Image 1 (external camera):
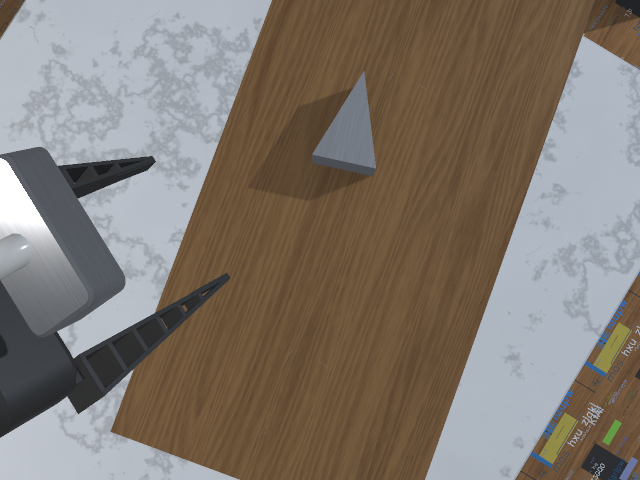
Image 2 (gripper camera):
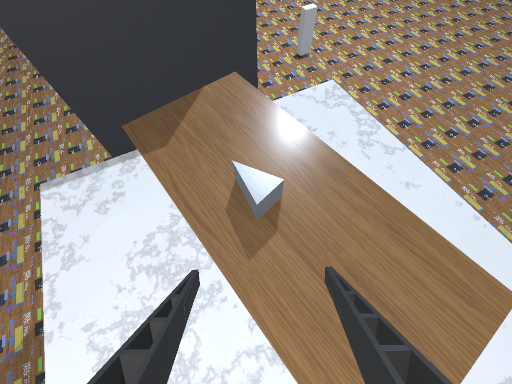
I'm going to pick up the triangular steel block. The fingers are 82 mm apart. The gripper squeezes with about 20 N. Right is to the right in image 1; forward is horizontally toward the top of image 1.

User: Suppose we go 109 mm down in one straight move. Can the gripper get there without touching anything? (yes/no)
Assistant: yes
